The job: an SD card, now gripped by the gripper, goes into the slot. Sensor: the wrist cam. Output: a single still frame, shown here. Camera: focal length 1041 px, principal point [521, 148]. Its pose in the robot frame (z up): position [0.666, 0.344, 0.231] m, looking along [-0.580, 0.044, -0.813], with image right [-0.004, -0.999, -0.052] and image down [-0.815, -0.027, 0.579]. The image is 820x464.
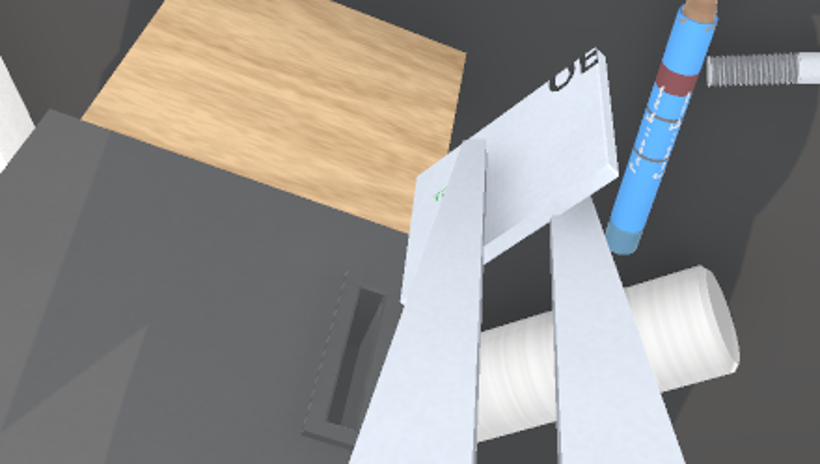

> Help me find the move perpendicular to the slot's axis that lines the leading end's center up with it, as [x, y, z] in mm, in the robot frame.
[0.1, 0.2, 0.2]

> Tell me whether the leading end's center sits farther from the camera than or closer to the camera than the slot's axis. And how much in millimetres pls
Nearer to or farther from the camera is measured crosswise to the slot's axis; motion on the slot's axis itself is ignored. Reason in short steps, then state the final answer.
Leading end at [413, 240], slot at [358, 352]
Gap along the axis ≈ 22.9 mm
Pushed straight in, it lands at [360, 351]
Its miss has a component of 1.5 px farther from the camera
Scale that way ≈ 5.33 px/mm
Offset = 1.5 / 5.33 = 0.3 mm
Answer: farther, 0.3 mm

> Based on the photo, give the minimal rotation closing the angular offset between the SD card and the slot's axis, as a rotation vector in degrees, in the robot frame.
[0, -1, 26]

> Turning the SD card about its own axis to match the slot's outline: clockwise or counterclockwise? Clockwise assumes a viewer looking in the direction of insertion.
clockwise

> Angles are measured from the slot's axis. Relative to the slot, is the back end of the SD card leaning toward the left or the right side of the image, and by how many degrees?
Toward the right side, 25 degrees

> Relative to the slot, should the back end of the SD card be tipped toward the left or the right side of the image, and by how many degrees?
Toward the left side, 25 degrees

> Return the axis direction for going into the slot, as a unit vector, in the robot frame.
[-0.92, 0.39, 0.00]

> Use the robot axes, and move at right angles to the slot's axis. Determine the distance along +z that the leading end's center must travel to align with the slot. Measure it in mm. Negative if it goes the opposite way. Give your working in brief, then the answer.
Move right ≈ -0.2 mm, along [-0.39, -0.91, 0.16]
Move farther from the camera ≈ -0.3 mm, along [-0.06, -0.15, -0.99]
z: -0.2 × 0.16 + -0.3 × -0.99 = 0.3 mm
Answer: 0.3

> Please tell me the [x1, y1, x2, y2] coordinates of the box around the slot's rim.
[327, 285, 385, 428]

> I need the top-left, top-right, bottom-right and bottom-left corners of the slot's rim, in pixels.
[361, 285], [385, 293], [354, 428], [327, 420]

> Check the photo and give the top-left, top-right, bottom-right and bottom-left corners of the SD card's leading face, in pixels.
[415, 177], [426, 186], [411, 311], [398, 302]

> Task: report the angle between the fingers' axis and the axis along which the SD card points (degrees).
89°

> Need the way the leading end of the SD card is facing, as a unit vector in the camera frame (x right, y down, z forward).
[-0.75, 0.53, 0.40]

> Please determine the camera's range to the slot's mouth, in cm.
15.2 cm
